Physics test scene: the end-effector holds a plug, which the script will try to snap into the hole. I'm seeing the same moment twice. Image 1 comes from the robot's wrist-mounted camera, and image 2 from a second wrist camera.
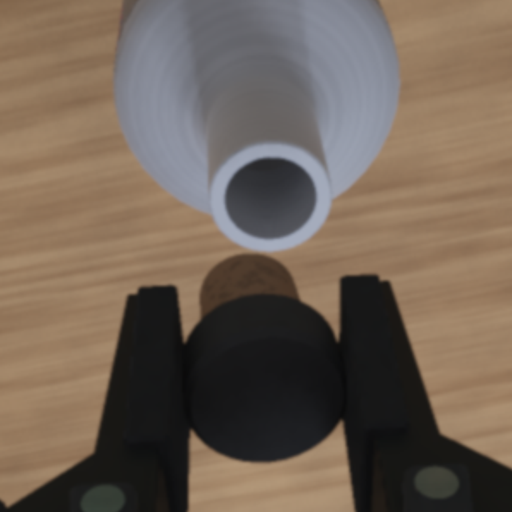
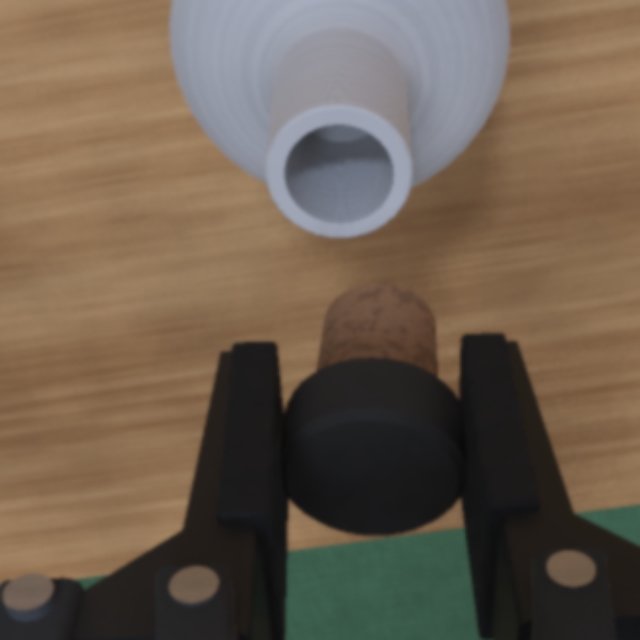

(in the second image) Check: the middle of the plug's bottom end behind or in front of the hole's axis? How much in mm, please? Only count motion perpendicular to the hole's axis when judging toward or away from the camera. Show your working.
The second image: leading end at [379, 327], hole at [339, 175]
The first image: leading end at [248, 296], hole at [270, 199]
Let g be the gap along the axis, d the offset away from the second image's camera, and s the offset to the right in the second image
s ≈ 5.5 mm
In the second image it looks 19.3 mm out along the axis: 0.49 g + 0.87 d - 0.03 s = 19.3
In the first image it looks 13.9 mm out along the axis: 0.49 g - 0.87 d - 0.08 s = 13.9
Solving: g = 34.5 mm, d = 2.9 mm
=> Behind, 2.9 mm

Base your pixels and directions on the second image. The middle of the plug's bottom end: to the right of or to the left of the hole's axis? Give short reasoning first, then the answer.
Leading end at [379, 327], hole at [339, 175]
Gap along the axis ≈ 34.5 mm
Pushed straight in, it lands at [375, 192]
Its miss has a component of 36.2 px to the right
Scale that way ≈ 6.55 px/mm
Offset = 36.2 / 6.55 = 5.5 mm
=> Right

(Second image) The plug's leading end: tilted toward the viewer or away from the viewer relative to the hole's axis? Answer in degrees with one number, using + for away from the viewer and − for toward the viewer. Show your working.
Leading end at [379, 327]
20 mm back along its center line: [374, 435]
If it were straight, that would be at [383, 426]
The difference has a component of 8.9 px away from the viewer
At about 6.23 px/mm, that's 8.9 / 6.23 = 1.4 mm
Its rear end leans asin(1.4 / 20) = 4° that way, so its leading end points toward the viewer
=> -4

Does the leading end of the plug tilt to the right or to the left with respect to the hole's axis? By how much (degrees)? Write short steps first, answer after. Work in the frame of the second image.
Leading end at [379, 327]
20 mm back along its center line: [374, 435]
If it were straight, that would be at [383, 426]
The difference has a component of 8.8 px to the left
At about 8.3 px/mm, that's 8.8 / 8.3 = 1.1 mm
Its rear end leans asin(1.1 / 20) = 3° that way, so its leading end points to the right
=> Right, 3°
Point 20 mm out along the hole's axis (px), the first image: [278, 259]
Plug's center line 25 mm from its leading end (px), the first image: [265, 391]
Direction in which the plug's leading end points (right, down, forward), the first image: [-0.12, -0.59, 0.80]
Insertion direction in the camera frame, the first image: [-0.07, -0.65, 0.76]
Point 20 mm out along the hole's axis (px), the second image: [338, 247]
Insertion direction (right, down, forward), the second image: [-0.03, -0.69, 0.72]
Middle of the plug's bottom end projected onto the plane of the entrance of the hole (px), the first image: [239, 185]
